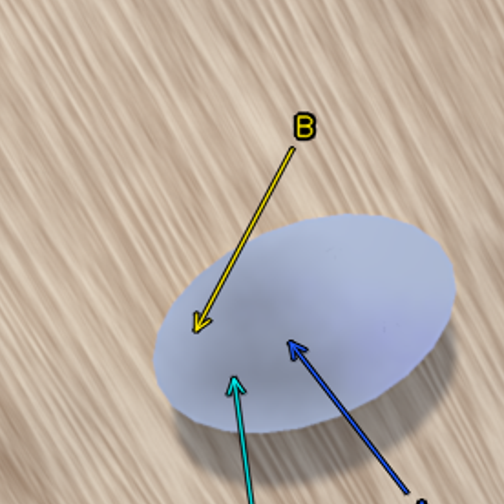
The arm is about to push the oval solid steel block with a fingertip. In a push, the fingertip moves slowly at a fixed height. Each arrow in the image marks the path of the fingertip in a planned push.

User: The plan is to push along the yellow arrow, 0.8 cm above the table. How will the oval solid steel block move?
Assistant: It slides, and turns counterclockwise by about 25° (seen from above).
